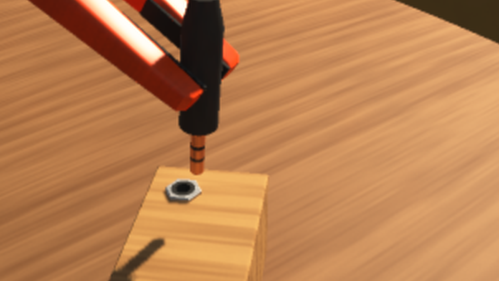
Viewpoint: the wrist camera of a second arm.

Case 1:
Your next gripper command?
Tilt the grasped connector's top 5 degrees left and 3 degrees to the far side, pivoting on its tip. Shift the grasped connector 4 mm left and 8 mm to the far side. Then guide it straight in.

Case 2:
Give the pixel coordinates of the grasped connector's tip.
(196, 172)

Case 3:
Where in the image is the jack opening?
(183, 188)

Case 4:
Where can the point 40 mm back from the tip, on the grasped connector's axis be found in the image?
(202, 21)

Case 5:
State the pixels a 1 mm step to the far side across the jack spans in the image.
2.3

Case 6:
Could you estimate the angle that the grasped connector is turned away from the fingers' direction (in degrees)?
62 degrees

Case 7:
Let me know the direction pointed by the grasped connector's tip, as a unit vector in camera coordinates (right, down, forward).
[-0.07, 0.75, 0.66]

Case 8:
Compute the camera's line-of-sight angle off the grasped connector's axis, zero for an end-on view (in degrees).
52 degrees

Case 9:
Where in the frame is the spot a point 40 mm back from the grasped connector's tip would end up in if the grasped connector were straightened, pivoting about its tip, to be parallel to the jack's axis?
(187, 18)

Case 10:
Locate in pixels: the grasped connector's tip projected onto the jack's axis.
(180, 154)

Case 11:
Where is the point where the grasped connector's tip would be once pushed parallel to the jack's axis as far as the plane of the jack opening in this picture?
(199, 207)
